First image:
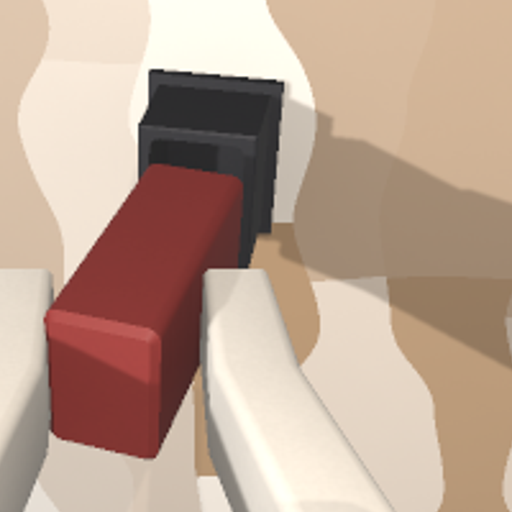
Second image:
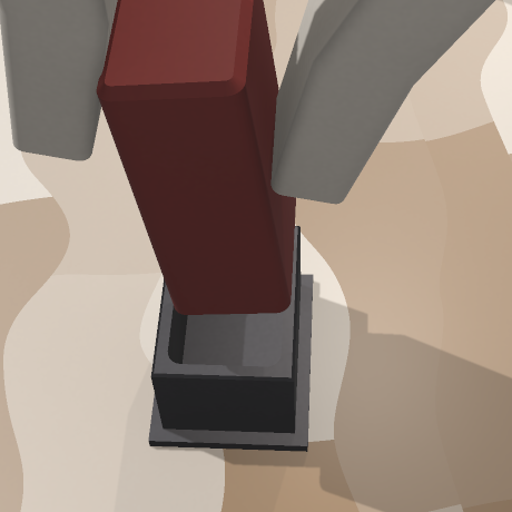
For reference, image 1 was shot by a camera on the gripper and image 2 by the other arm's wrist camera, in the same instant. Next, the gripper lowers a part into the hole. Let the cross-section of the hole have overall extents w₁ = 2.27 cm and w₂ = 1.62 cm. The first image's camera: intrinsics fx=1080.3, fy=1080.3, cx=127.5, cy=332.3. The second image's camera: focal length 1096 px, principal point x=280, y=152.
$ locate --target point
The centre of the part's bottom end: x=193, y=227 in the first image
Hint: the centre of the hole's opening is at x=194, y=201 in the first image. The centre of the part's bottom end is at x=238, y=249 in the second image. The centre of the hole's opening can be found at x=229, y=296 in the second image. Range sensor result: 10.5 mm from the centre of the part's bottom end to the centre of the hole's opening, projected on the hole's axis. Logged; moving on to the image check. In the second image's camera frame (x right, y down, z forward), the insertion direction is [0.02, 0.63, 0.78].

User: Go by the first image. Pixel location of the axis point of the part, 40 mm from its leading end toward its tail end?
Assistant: x=111, y=370

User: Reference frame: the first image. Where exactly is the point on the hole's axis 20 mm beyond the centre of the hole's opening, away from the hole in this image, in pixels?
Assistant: x=171, y=263

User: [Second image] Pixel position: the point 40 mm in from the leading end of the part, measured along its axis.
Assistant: x=186, y=48

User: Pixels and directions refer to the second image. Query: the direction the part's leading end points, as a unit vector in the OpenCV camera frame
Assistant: [0.12, 0.64, 0.76]

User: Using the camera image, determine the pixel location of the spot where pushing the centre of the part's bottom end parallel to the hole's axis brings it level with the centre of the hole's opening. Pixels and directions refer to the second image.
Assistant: x=241, y=289

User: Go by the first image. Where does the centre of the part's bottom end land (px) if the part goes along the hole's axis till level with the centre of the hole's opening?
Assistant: x=205, y=196

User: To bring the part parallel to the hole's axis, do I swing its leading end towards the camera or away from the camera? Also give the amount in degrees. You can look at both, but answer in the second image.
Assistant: Away, 1°

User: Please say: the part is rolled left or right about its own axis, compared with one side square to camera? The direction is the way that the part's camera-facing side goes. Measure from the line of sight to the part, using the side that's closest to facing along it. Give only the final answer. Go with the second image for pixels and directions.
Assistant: Left

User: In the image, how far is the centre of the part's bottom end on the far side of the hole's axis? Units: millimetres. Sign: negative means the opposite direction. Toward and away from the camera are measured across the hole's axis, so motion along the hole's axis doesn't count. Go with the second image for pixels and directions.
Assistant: 1.0

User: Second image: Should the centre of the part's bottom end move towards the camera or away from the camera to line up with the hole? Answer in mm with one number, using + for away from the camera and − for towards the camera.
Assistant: -1.0

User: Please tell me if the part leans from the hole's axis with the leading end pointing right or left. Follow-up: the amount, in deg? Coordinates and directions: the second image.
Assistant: Right, 6°

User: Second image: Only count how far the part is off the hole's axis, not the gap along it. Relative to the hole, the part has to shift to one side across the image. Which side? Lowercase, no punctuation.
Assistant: left

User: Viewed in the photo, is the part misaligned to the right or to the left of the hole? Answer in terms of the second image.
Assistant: Right

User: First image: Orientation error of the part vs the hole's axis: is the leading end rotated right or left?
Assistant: Right

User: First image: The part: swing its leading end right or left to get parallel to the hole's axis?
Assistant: Left

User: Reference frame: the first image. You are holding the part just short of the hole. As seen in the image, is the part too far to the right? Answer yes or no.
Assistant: Yes

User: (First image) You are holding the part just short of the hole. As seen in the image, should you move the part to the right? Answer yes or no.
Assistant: No
